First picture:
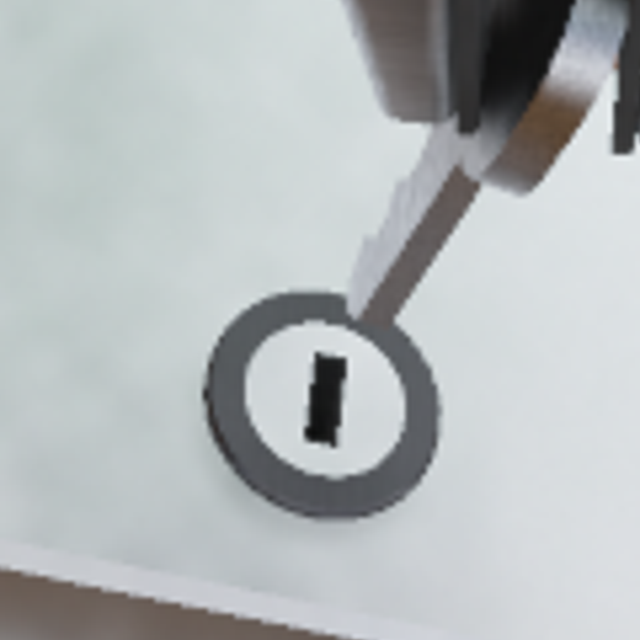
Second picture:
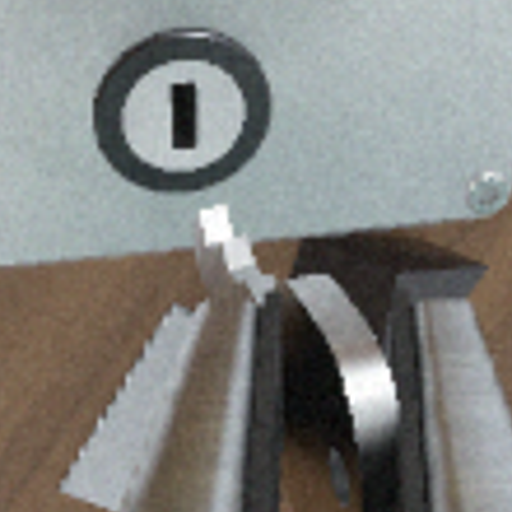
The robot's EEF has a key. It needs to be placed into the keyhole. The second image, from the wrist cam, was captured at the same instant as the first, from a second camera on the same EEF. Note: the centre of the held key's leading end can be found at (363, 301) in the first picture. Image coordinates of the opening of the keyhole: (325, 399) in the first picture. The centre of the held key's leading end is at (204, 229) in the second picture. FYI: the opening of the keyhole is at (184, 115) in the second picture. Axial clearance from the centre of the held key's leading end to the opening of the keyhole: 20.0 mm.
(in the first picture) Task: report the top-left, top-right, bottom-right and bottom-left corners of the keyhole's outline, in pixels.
(314, 351), (347, 359), (337, 448), (303, 440)
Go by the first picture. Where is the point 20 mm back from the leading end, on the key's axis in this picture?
(461, 145)
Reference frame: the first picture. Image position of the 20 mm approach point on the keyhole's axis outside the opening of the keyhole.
(364, 279)
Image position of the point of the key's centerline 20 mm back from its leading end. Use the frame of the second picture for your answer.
(269, 330)
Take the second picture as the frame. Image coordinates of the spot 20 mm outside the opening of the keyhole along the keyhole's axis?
(203, 212)
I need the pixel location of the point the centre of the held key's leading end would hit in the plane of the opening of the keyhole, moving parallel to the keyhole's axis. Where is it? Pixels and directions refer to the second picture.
(184, 130)
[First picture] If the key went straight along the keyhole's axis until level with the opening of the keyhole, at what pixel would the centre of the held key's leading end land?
(324, 420)
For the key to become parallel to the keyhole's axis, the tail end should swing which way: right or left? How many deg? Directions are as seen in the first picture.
9° left
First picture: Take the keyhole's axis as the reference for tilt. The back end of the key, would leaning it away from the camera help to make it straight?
No
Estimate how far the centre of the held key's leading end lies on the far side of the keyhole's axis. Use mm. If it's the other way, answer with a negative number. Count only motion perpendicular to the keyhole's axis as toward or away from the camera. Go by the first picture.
-1.9
